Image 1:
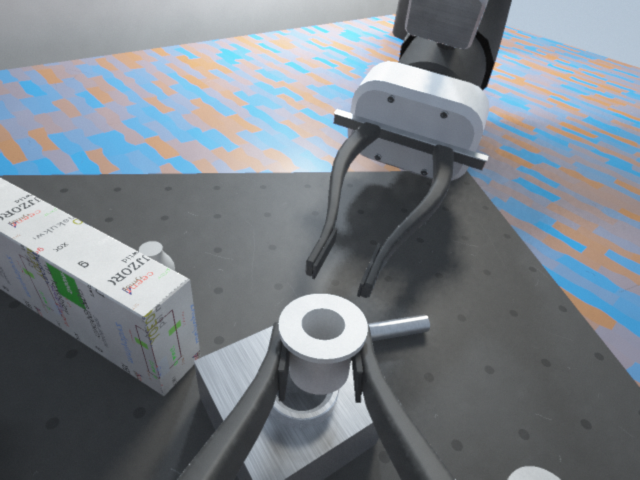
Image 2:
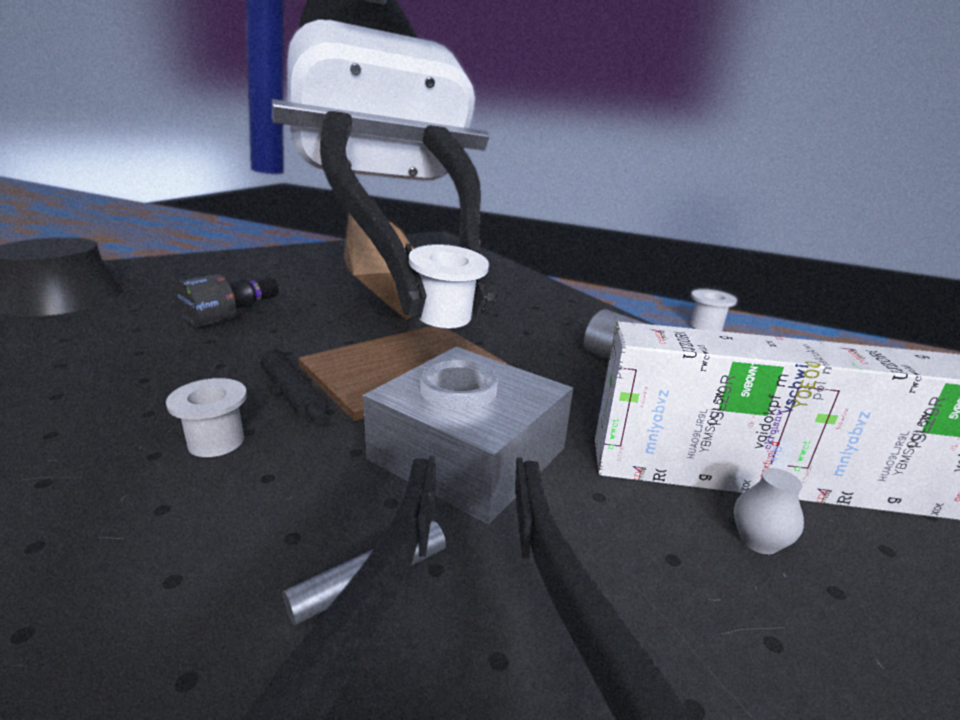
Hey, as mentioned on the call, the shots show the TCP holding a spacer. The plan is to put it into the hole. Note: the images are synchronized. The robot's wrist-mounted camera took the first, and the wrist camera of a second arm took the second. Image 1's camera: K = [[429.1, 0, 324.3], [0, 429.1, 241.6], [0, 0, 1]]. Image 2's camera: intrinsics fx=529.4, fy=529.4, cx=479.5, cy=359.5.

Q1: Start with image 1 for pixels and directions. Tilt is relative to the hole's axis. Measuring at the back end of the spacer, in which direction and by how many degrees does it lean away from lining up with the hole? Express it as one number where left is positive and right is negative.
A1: +3°
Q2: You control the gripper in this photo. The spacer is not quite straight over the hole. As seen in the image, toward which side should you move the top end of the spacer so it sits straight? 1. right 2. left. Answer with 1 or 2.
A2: 1
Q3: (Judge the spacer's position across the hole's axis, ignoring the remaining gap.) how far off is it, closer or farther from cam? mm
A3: closer, 6 mm
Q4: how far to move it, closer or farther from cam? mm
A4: farther, 6 mm
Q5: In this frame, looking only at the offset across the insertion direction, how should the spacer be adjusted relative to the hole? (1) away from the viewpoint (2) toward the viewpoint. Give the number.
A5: 1
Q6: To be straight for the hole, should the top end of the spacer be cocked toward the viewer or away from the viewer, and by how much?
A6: Toward the viewer, 6°
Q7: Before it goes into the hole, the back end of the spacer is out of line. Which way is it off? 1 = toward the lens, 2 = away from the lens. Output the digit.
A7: 2
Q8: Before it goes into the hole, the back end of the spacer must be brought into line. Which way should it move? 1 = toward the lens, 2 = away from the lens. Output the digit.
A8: 1
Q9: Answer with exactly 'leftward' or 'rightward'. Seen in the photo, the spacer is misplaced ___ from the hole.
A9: rightward
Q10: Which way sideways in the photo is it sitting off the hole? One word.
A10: right
